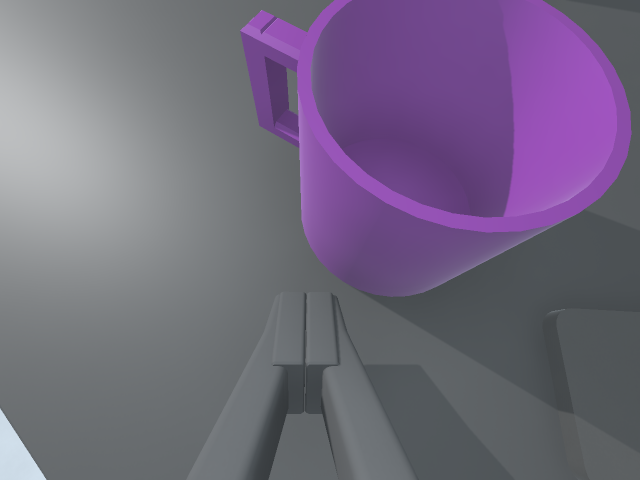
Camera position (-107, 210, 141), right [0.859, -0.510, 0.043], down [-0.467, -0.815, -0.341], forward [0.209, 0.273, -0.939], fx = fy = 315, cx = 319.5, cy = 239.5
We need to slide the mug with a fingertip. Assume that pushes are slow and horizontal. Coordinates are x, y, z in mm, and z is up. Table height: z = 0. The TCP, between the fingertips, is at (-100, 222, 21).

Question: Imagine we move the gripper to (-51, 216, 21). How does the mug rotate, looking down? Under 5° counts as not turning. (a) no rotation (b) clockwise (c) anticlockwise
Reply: c

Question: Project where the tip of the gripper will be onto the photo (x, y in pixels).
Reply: (419, 264)

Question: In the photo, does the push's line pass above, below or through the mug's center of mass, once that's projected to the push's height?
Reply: Below it

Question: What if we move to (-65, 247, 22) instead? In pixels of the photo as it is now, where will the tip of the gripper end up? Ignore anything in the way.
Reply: (349, 218)

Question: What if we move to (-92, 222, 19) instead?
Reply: (323, 306)
